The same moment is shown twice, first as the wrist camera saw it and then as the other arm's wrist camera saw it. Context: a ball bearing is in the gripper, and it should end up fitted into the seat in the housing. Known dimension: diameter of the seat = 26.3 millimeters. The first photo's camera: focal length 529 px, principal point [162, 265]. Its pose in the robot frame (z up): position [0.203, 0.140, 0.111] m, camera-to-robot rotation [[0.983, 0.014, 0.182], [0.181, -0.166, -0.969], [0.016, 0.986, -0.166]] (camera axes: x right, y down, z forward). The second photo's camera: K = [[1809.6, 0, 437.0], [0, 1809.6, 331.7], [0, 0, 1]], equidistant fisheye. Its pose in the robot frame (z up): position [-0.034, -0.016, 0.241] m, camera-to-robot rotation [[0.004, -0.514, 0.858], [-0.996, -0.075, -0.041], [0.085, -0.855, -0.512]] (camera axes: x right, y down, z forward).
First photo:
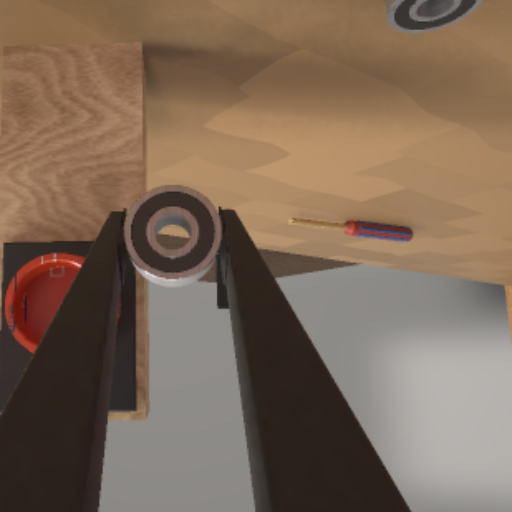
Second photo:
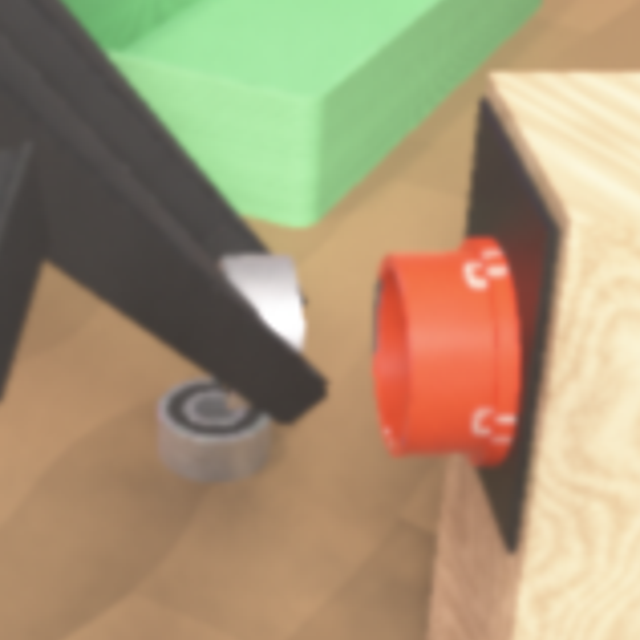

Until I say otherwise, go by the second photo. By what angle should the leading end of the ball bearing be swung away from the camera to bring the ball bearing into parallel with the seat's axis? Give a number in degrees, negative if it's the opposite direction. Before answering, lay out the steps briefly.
If it were straight, the ball bearing would be seen about 82° from end-on
It's seen about 83° from end-on
Its tail end leans 83 - 82 = 1° farther from the camera, so its leading end points closer to the camera
=> 1
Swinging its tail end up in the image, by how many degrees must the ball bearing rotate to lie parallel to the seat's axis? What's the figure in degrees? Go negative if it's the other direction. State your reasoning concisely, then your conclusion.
Leading end at [291, 329]
10 mm back along its center line: [233, 332]
If it were straight, that would be at [233, 331]
The difference has a component of 1.1 px down in the image
At about 5.83 px/mm, that's 1.1 / 5.83 = 0.2 mm
Its tail end leans asin(0.2 / 10) = 1° that way, so its leading end points up in the image
=> 1
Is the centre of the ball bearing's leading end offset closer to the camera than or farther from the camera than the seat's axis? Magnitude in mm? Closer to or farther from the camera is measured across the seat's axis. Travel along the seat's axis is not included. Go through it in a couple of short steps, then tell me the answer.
The second photo: leading end at [291, 329], seat at [390, 355]
The first photo: leading end at [172, 241], seat at [56, 304]
Let g be the gap along the axis, d the offset away from the second photo's camera, and s the offset downward in the second photo
s ≈ -4.7 mm
In the second photo it looks 17.0 mm out along the axis: 0.98 g + 0.19 d = 17.0
In the first photo it looks -29.0 mm across the axis (down is positive): -0.82 d - 0.57 s = -29.0
Solving: g = 9.9 mm, d = 38.6 mm
=> 38.6 mm farther
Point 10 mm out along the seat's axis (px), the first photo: [48, 300]
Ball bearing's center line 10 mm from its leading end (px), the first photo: [172, 232]
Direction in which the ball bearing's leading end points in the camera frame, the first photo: [0.02, 0.19, 0.98]
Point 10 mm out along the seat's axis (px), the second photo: [325, 357]
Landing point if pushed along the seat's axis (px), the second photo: [347, 327]
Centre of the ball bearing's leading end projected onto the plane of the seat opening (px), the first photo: [173, 248]
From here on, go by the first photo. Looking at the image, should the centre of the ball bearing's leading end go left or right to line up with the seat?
Left
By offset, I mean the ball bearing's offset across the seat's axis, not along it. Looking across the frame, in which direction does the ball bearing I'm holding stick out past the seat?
To the right.
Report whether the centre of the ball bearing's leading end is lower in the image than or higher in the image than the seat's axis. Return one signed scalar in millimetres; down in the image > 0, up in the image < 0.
-16.8
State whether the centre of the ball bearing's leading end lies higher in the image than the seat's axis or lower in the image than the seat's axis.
Higher
